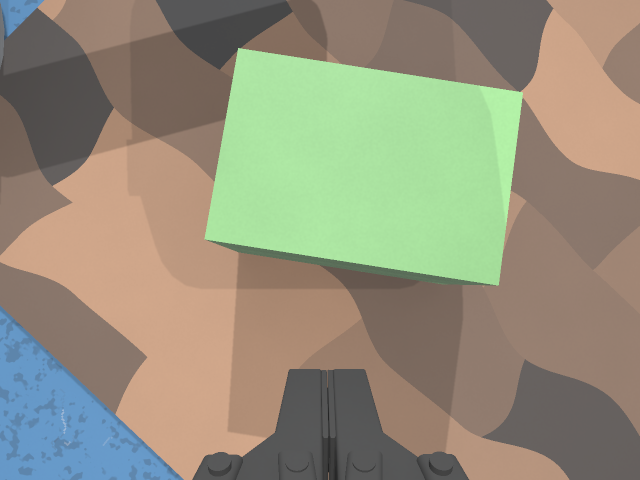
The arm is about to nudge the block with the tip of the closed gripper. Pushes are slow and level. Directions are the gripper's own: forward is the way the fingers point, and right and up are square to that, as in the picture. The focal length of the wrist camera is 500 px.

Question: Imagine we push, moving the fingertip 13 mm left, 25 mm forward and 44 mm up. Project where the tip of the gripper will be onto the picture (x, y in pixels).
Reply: (277, 200)

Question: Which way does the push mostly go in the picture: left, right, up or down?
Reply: up

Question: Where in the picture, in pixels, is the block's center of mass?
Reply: (356, 185)

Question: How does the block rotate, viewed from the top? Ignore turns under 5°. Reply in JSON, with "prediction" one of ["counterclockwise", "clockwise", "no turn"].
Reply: {"prediction": "clockwise"}

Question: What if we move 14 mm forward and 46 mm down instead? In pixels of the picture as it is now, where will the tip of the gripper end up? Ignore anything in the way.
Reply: (324, 474)

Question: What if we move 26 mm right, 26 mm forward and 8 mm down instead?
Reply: (405, 357)

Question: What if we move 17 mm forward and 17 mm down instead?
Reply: (324, 398)
